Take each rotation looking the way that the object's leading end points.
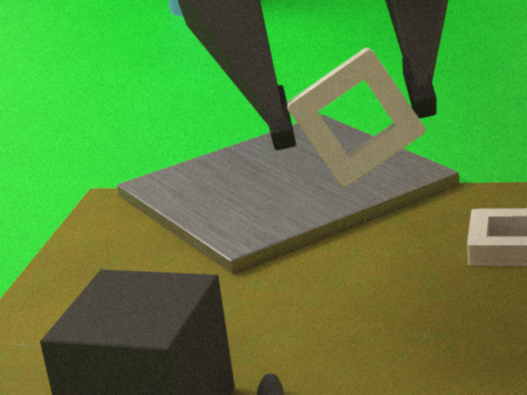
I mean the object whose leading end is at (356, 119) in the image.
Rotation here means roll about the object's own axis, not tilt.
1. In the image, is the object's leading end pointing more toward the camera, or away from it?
toward
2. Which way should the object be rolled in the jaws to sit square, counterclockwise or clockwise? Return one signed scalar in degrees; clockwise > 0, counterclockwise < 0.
-22.2
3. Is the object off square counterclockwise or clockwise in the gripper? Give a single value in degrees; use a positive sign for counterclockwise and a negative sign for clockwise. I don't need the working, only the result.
-22.2
